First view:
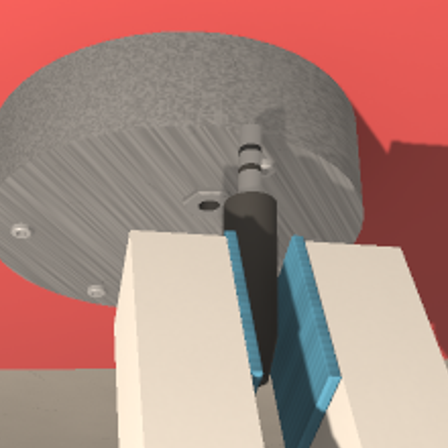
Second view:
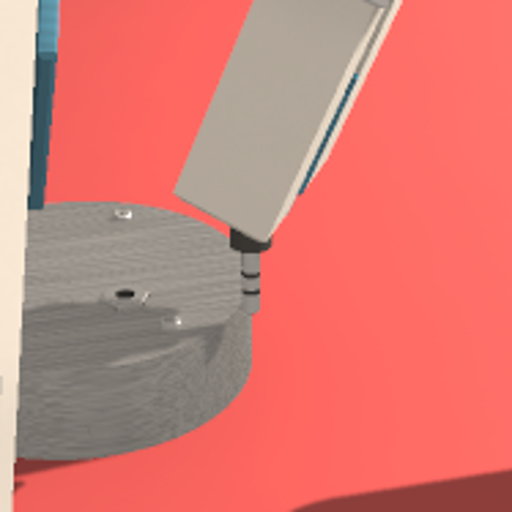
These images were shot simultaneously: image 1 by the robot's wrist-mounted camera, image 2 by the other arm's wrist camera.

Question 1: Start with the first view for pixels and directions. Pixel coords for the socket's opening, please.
(208, 205)
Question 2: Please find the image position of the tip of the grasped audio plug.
(250, 127)
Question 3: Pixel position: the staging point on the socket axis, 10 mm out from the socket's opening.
(209, 254)
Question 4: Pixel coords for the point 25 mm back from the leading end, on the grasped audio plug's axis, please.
(249, 270)
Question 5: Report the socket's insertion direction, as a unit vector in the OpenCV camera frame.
[0.05, -0.94, 0.34]
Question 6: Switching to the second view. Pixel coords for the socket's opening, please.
(125, 294)
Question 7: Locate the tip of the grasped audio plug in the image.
(251, 311)
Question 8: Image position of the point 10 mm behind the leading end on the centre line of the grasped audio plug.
(250, 263)
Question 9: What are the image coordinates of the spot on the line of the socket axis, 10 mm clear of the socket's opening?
(122, 249)
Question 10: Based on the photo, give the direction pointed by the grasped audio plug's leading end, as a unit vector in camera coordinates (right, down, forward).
[0.05, 0.95, 0.31]
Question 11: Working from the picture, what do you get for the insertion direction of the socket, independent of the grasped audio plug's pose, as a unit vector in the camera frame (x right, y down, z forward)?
[0.07, 0.94, 0.33]
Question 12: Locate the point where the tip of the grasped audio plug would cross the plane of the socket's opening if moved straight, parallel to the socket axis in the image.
(251, 317)
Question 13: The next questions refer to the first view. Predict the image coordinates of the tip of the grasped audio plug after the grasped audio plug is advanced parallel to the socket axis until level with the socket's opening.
(250, 120)
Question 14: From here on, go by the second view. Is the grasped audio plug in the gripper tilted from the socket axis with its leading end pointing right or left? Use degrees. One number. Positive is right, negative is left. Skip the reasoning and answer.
-1
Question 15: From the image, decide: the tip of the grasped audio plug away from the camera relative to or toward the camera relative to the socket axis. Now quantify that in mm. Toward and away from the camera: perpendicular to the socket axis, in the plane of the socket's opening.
Toward, 10.6 mm
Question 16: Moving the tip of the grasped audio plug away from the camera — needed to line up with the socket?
Yes
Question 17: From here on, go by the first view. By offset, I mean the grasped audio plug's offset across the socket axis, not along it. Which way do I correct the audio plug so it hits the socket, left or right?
left
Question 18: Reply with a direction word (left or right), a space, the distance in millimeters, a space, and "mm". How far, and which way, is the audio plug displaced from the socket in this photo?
right 7.2 mm
